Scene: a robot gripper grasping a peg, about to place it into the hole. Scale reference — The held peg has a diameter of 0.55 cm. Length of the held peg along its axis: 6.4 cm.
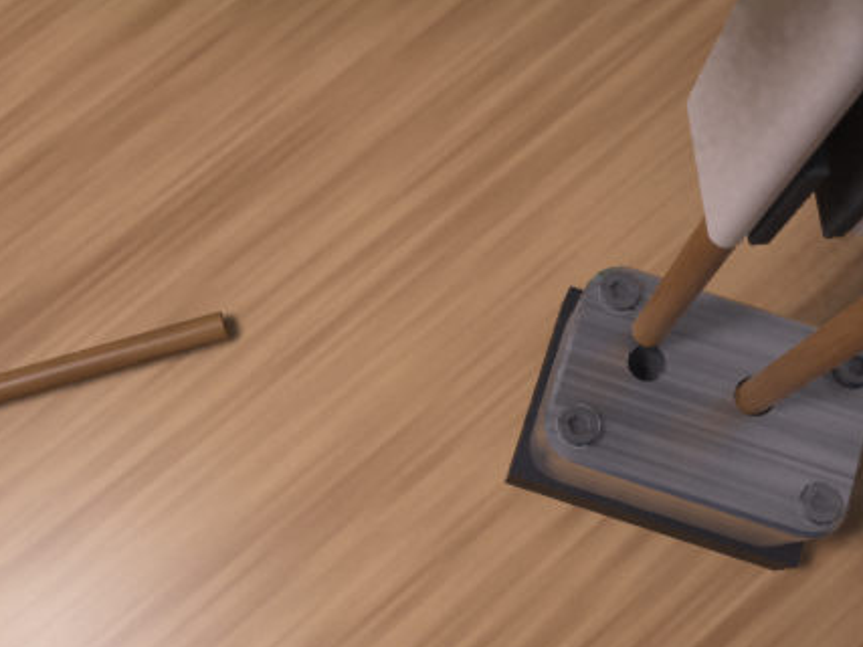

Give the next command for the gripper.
Tilt the peg's top 4° toward the bottom of the picture, pivoting on its bottom. Shift the peg 4 mm toward the bottom of the picture. Then slide it straight in.

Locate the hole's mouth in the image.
(647, 362)

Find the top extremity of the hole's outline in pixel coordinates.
(646, 343)

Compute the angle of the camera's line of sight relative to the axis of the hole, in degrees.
20°

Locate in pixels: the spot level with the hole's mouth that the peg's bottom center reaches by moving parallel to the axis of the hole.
(645, 335)

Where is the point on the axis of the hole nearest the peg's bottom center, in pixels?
(651, 357)
